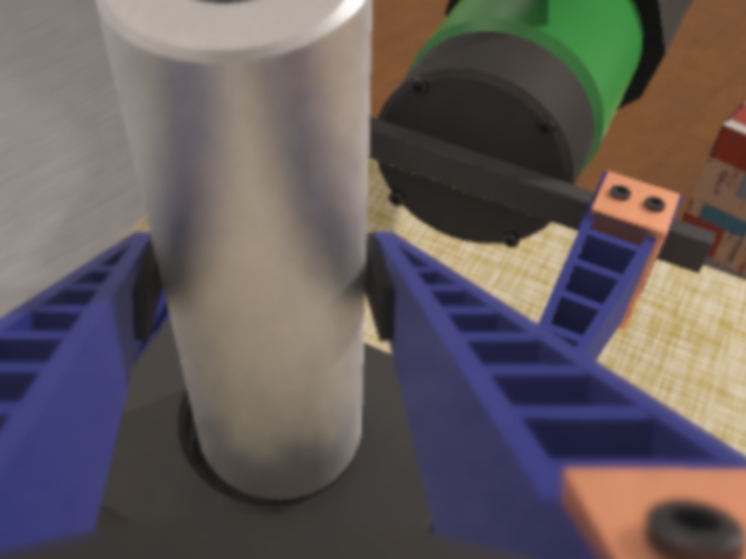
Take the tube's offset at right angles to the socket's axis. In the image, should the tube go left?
Yes
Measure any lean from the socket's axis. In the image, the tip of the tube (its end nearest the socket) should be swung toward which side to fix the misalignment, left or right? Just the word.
left
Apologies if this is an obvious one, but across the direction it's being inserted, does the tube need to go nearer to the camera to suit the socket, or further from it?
further
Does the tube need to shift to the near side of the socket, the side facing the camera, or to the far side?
far
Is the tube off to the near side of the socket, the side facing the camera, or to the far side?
near
